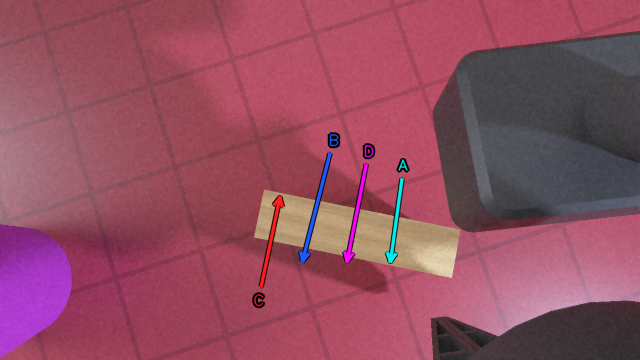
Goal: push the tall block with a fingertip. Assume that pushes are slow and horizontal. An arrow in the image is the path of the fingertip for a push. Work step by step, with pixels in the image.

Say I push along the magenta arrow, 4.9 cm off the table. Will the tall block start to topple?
Center of mass: (350, 229)
Path: (366, 164) to (347, 261)
The push is 4.9 cm up, and the edge of the base is 0.8 cm past the center of mass.
Tipping takes table friction over about 0.2, and most tables have more.
Answer: Yes.
